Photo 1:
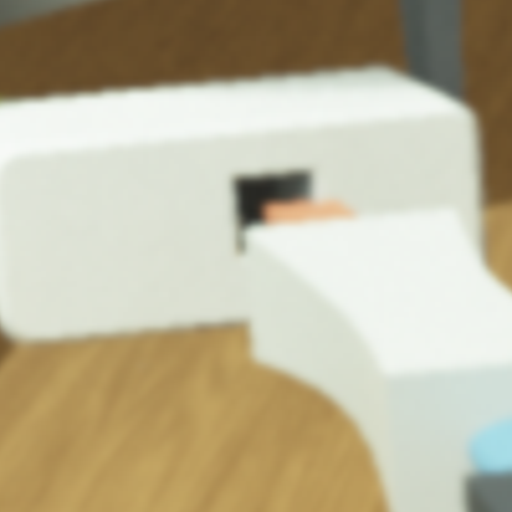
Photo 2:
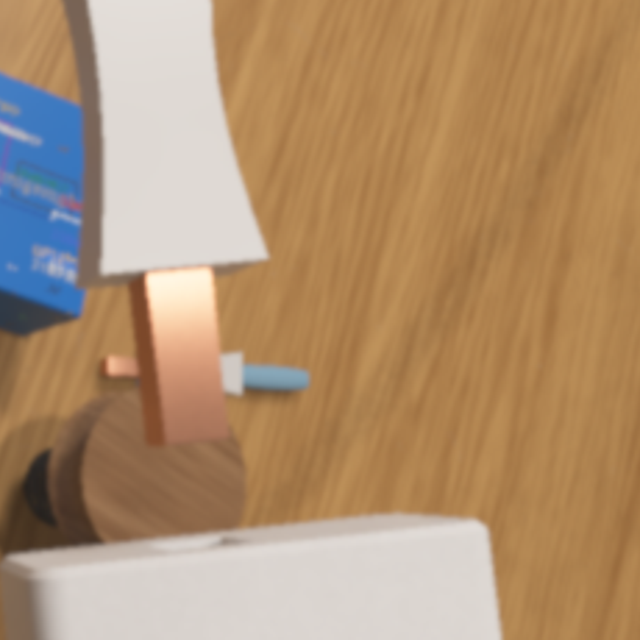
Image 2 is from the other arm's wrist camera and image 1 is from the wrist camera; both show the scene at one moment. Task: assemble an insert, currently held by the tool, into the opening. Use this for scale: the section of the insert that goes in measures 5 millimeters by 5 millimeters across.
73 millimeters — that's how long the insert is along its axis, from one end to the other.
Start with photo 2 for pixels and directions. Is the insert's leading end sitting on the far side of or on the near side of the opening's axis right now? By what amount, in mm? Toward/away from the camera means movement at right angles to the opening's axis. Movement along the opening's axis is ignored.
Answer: 0 mm
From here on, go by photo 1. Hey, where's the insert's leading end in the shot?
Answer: (303, 238)
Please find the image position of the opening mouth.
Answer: (277, 214)
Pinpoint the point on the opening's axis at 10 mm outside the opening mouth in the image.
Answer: (310, 244)
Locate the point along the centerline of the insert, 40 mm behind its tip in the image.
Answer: (489, 409)
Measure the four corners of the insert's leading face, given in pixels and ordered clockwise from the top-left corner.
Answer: (263, 205), (337, 198), (342, 270), (269, 277)
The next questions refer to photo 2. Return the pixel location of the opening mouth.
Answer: (198, 543)
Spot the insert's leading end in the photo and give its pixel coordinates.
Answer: (186, 443)
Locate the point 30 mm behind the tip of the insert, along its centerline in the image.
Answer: (144, 70)
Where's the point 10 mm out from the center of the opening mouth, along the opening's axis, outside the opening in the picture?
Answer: (183, 417)
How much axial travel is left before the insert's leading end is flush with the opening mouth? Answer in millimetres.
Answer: 8 mm
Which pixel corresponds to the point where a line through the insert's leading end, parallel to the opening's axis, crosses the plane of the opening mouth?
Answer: (198, 543)
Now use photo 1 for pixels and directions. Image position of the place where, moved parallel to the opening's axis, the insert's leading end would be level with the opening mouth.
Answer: (277, 214)
